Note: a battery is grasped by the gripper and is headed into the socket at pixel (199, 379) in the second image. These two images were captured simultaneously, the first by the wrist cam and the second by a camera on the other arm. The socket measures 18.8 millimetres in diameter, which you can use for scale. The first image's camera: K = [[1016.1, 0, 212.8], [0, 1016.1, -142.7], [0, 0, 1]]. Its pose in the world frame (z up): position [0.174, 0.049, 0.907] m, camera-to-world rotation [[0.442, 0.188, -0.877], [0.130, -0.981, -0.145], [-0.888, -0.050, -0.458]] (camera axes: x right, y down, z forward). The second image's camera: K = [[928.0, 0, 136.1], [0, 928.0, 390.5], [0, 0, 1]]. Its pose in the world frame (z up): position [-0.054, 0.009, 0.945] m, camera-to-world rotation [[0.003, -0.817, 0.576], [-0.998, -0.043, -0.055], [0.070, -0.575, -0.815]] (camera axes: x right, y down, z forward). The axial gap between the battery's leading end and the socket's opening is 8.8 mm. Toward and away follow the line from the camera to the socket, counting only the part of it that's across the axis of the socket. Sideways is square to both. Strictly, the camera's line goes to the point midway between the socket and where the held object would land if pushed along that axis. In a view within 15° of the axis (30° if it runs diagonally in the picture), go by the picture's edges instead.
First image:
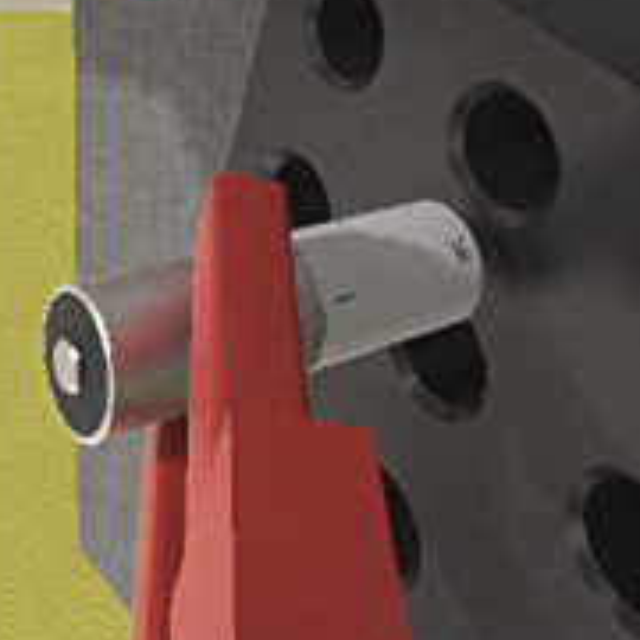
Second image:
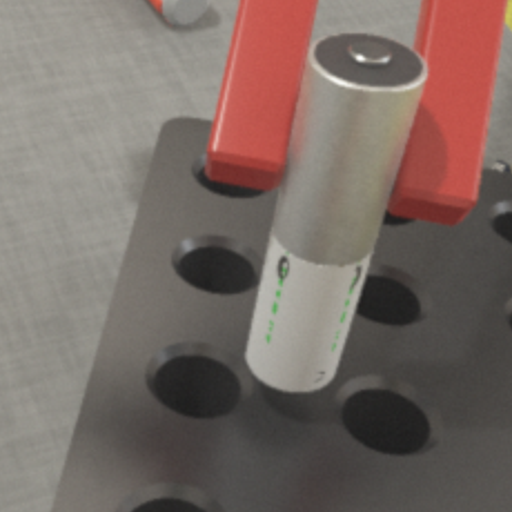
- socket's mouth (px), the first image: [500, 153]
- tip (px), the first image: [438, 260]
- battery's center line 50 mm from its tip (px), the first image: [176, 334]
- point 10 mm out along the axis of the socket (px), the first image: [458, 164]
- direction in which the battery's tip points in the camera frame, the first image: [0.82, 0.03, 0.58]
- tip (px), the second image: [290, 360]
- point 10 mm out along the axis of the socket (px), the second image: [206, 344]
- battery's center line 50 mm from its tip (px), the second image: [346, 144]
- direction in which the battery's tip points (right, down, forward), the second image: [-0.06, 0.68, 0.73]
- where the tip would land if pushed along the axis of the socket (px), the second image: [281, 390]
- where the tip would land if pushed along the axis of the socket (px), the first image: [475, 247]
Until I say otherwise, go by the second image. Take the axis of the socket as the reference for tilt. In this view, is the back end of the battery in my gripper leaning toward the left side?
Yes
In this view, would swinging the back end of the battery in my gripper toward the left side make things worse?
Yes
